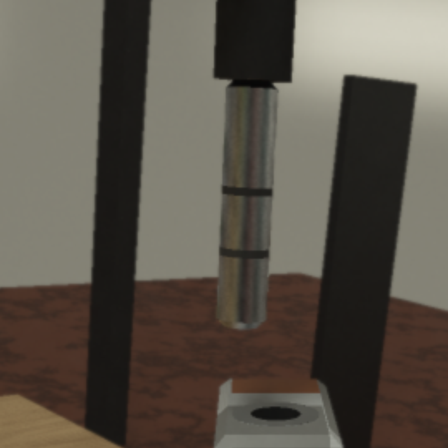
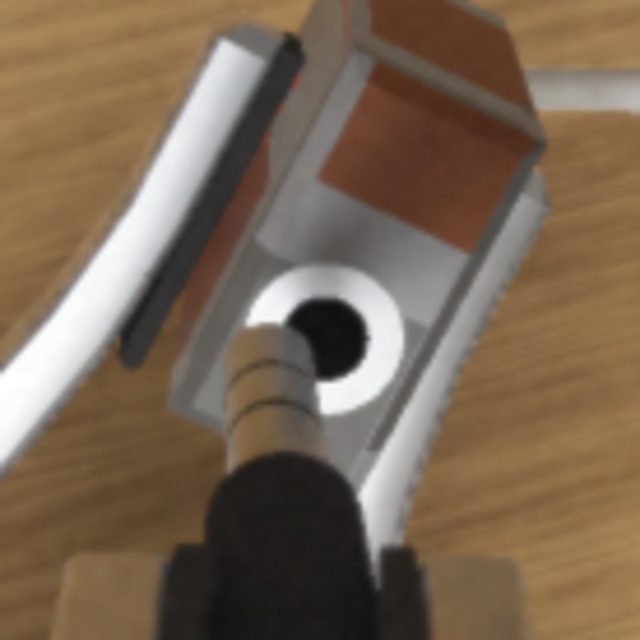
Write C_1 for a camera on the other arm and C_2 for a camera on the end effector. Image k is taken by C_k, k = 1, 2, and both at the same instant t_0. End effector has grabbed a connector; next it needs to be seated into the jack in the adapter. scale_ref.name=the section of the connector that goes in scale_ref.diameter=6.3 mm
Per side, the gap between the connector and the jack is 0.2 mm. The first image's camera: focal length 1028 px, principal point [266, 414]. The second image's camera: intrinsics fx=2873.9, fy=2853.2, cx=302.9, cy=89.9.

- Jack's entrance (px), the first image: [275, 413]
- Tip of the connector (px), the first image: [240, 325]
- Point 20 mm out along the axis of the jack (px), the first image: [276, 261]
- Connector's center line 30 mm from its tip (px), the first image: [252, 80]
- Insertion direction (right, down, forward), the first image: [0.00, 0.96, 0.28]
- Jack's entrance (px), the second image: [324, 339]
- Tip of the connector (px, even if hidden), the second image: [267, 361]
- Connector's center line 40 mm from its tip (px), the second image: [291, 594]
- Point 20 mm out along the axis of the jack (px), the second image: [326, 430]
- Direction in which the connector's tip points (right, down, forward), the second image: [-0.05, -0.23, 0.97]
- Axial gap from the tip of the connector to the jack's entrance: 11.7 mm
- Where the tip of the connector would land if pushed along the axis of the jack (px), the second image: [269, 311]
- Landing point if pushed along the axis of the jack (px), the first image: [241, 413]
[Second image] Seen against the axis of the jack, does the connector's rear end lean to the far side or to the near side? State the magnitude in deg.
Far side, 1 deg
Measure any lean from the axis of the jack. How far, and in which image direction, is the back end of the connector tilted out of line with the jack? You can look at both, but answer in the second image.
3° to the right
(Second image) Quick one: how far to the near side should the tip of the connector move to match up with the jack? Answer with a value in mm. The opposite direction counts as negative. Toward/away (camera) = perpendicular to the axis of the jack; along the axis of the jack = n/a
-2.1
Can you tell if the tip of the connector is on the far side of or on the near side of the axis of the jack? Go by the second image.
Near side
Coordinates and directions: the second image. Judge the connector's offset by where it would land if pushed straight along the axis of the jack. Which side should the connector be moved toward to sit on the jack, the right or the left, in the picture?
right
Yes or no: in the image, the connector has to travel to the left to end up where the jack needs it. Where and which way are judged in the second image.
No
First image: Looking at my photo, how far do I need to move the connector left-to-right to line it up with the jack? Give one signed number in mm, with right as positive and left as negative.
+4.5 mm
